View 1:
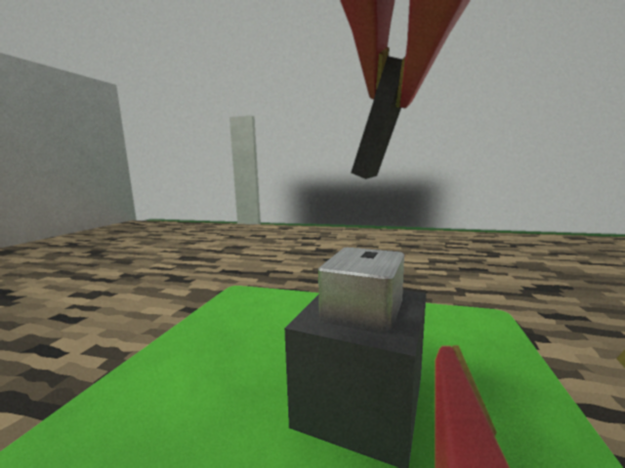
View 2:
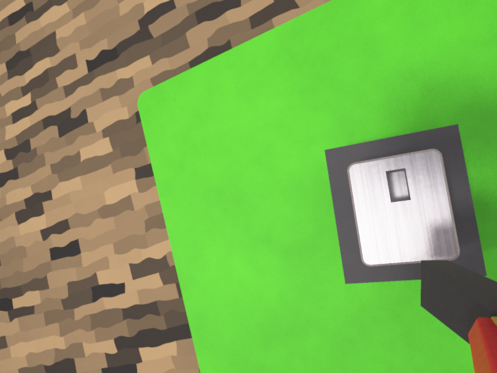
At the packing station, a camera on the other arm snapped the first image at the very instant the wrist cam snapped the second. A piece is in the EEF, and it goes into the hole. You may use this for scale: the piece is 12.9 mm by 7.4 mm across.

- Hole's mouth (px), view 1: (369,254)
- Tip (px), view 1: (364,174)
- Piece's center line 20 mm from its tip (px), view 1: (379,128)
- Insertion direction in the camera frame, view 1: [0.02, 0.98, 0.22]
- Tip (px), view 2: (434,283)
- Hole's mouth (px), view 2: (398,185)
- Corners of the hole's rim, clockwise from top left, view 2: (385,171), (405,168), (410,199), (390,202)
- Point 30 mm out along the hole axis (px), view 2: (399,182)
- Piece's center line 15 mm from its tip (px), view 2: (465,301)
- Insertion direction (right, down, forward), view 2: [0.37, 0.03, 0.93]
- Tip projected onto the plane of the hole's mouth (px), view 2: (421,258)
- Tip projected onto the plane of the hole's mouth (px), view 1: (362,272)
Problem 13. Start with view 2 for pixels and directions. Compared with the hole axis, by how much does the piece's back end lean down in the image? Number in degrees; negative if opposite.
4
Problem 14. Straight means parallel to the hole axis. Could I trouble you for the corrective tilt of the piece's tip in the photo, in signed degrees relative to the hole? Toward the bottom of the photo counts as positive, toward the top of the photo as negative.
+4°
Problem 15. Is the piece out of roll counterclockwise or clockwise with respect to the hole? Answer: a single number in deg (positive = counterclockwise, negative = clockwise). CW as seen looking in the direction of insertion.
-8
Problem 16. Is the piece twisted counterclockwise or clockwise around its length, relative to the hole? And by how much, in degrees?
8° clockwise
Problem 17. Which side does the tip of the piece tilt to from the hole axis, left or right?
Left
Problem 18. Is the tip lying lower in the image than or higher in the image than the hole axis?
Lower
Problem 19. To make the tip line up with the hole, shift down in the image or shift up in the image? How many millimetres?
29 mm up
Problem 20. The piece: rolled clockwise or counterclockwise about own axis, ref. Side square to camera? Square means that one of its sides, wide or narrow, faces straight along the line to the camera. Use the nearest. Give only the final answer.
Counterclockwise
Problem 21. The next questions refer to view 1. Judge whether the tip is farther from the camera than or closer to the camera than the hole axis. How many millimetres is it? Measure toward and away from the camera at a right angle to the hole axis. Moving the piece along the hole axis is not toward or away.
30 mm closer
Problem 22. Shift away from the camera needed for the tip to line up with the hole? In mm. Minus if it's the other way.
30
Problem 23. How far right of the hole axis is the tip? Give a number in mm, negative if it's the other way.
-3
